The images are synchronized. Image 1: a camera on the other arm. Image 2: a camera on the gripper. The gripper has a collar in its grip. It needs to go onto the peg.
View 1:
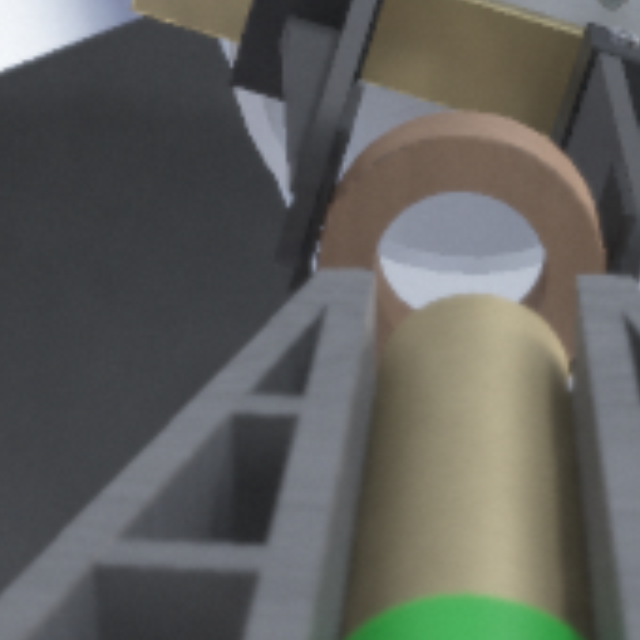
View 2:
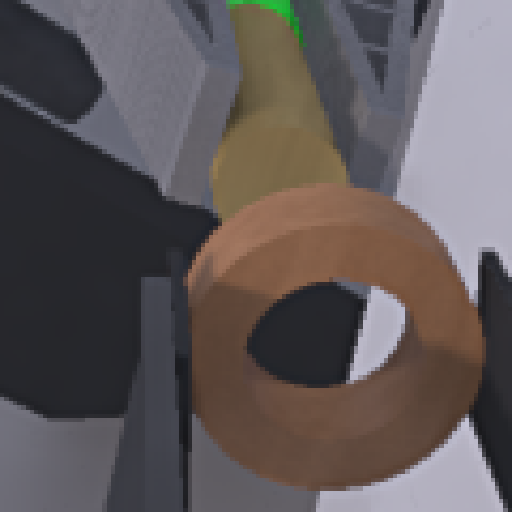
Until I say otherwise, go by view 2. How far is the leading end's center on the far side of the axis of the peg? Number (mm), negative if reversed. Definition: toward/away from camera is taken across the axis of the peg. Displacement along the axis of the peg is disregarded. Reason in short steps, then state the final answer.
View 2: leading end at (321, 313), peg at (280, 189)
View 1: leading end at (460, 275), peg at (473, 383)
Let g be the gap along the axis, d the offset away from view 2's camera, and s the offset to the right in view 2
s ≈ 0.9 mm
In view 2 it looks 12.6 mm out along the axis: 0.4 g + 0.92 d - 0.01 s = 12.6
In view 1 it looks 10.2 mm out along the axis: 0.37 g - 0.79 d + 0.48 s = 10.2
Solving: g = 28.9 mm, d = 1.2 mm
So: +1.2

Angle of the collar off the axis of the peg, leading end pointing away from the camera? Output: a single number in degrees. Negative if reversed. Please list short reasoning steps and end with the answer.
If it were straight, the collar would be seen about 28° from end-on
It's seen about 28° from end-on
Its rear end leans 28 - 28 = 0°
So: 0

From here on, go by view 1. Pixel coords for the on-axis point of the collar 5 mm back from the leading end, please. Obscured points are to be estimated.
(460, 259)

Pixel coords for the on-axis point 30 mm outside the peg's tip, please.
(475, 266)

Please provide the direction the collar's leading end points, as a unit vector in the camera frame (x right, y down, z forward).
[-0.02, 0.23, -0.97]

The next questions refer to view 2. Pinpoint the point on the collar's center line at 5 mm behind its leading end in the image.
(327, 337)

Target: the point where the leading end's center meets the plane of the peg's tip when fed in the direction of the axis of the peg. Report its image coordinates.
(291, 197)

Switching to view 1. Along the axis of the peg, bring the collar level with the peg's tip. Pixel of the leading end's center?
(454, 390)
